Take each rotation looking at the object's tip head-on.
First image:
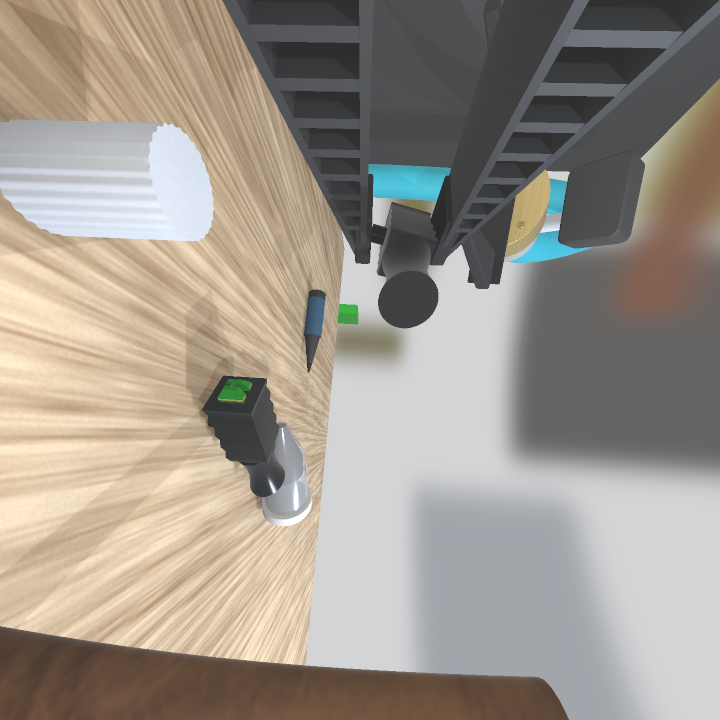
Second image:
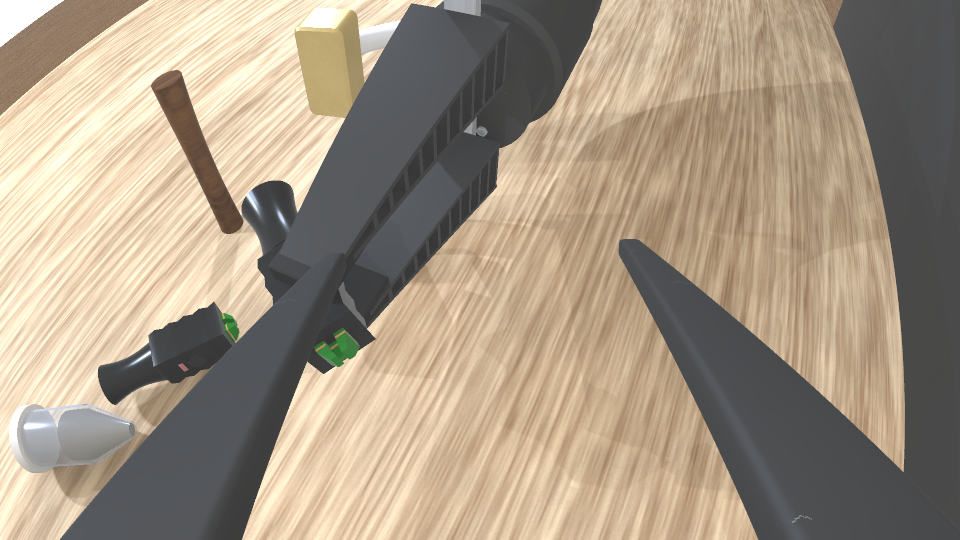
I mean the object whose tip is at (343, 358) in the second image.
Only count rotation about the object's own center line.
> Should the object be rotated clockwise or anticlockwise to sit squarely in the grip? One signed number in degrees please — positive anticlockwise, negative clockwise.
-13
